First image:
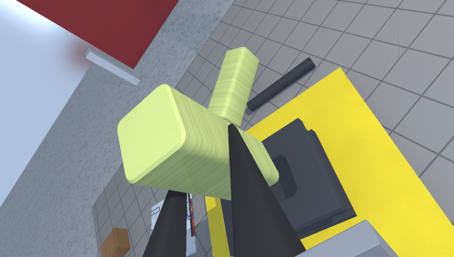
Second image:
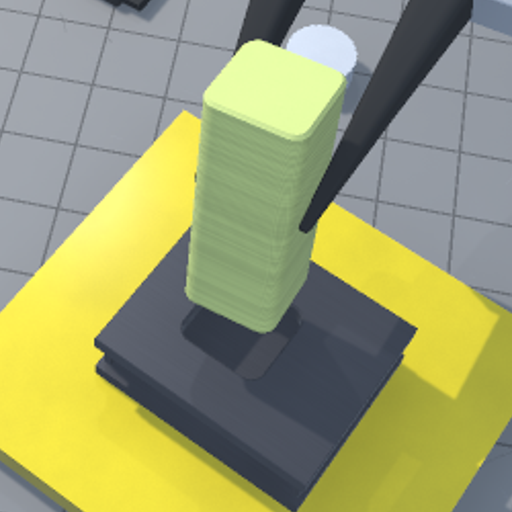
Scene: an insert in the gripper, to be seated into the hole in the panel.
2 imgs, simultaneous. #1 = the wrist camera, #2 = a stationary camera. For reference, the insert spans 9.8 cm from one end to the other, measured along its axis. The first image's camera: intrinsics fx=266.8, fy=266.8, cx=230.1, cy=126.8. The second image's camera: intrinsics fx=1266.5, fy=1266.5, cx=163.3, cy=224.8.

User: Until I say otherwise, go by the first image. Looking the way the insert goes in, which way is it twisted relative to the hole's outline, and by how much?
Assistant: Counterclockwise, 6°

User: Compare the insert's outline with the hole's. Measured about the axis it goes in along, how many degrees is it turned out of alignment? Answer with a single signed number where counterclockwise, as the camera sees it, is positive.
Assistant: +6 degrees

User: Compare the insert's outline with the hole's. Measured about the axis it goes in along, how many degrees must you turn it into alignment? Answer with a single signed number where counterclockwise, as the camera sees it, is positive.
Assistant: -6 degrees

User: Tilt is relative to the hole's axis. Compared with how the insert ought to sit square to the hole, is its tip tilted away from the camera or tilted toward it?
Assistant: Away from the camera

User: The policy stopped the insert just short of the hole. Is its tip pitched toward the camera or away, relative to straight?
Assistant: Its tip is pitched away from the camera.

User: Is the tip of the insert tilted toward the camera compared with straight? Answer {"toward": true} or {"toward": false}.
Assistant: {"toward": false}

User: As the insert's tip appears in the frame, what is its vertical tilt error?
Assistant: Tip tilted up

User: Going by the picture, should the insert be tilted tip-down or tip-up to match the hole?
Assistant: tip-down

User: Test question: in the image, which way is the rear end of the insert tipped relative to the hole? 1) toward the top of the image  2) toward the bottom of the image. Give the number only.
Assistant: 2
